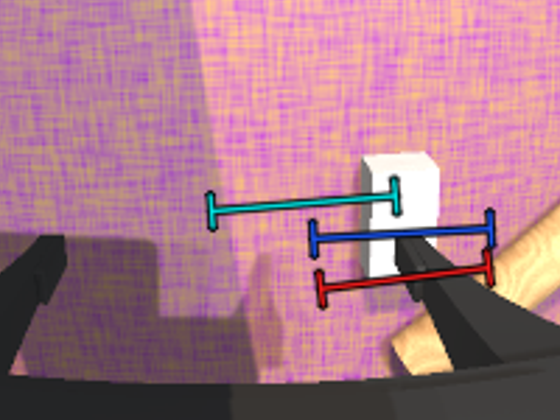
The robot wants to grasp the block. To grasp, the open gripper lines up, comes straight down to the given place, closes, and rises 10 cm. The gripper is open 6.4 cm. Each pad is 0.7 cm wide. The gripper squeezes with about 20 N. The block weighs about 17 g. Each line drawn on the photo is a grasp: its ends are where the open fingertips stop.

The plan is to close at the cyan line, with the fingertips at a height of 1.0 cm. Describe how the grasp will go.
A finger hits the block on the way in.
